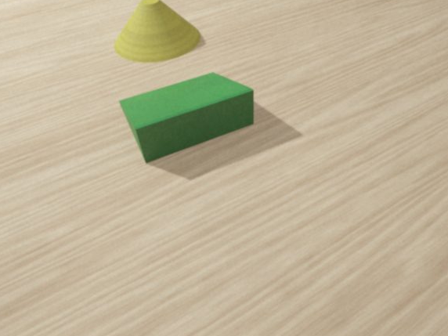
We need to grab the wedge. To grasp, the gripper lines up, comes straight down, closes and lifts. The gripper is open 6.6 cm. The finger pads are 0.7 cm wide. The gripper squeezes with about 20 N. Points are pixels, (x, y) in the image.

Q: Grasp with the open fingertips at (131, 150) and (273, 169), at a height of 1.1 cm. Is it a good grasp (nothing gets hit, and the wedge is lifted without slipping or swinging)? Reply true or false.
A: false
